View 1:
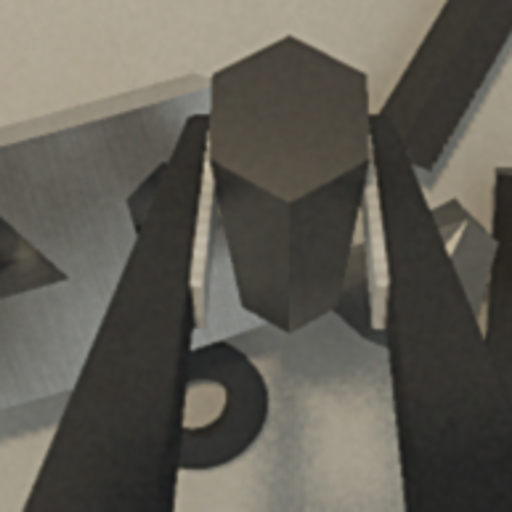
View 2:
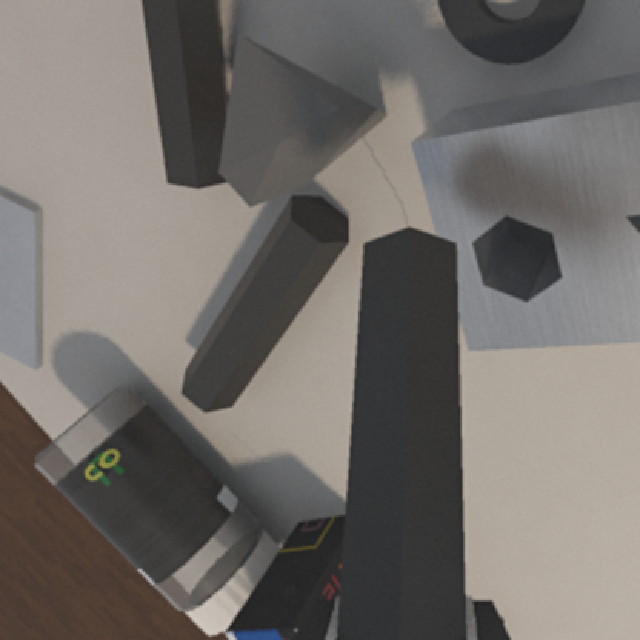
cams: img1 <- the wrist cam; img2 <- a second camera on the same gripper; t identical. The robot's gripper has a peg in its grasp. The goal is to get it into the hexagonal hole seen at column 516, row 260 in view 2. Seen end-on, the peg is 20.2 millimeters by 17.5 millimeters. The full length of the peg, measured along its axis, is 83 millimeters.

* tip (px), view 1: (289, 281)
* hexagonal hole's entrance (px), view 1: (176, 210)
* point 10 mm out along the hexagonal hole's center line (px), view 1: (188, 220)
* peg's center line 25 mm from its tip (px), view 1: (289, 247)
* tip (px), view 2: (410, 258)
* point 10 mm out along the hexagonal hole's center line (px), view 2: (505, 280)
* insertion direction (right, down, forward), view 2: [0.33, -0.42, 0.84]
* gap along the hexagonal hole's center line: 25 mm
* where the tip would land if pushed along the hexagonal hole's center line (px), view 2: (451, 211)
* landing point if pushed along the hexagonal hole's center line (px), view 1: (249, 251)
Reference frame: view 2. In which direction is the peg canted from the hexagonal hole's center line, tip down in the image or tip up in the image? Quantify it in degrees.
28° up
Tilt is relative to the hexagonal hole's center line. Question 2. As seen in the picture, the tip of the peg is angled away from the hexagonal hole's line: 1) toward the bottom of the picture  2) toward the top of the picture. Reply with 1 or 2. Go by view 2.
2
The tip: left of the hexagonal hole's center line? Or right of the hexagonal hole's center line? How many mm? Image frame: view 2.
15 mm left
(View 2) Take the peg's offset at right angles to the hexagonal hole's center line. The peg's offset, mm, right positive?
-15 mm
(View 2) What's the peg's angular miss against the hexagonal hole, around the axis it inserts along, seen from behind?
20 degrees clockwise
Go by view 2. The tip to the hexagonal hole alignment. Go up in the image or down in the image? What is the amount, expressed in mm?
10 mm down
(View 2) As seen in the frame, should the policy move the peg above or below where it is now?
Below
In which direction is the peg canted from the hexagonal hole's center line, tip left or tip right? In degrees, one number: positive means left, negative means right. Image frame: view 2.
17
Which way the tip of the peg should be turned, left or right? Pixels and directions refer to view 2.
It should be turned to the right.
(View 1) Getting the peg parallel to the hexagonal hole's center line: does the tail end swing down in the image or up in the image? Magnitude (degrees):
28° down
